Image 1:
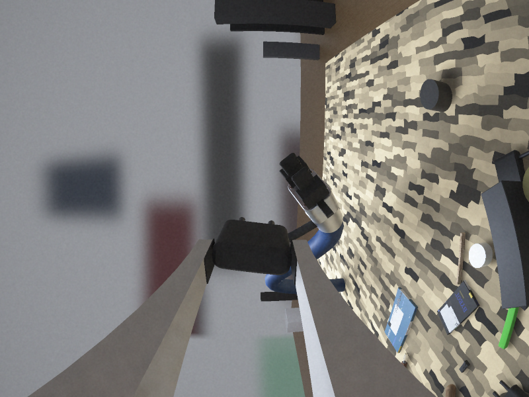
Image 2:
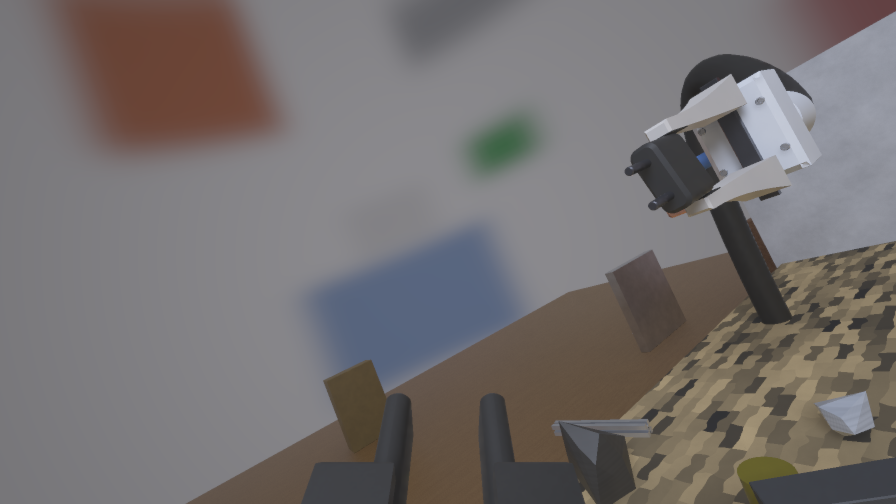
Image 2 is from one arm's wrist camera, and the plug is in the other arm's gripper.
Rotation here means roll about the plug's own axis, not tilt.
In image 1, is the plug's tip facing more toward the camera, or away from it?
Away
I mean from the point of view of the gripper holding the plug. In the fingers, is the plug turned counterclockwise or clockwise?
Clockwise
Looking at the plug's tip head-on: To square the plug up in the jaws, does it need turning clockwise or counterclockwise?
Clockwise
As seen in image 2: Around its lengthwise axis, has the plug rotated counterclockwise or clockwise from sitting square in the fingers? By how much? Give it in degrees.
7° counterclockwise
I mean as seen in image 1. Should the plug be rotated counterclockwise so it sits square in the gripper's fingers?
Yes
